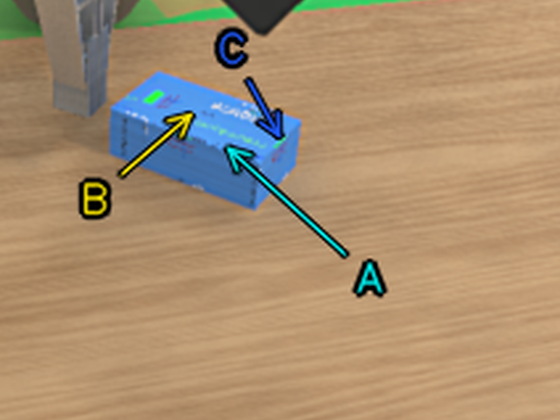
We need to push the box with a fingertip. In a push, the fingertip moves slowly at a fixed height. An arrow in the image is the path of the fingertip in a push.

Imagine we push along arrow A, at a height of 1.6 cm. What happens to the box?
It slides along with almost no turn.
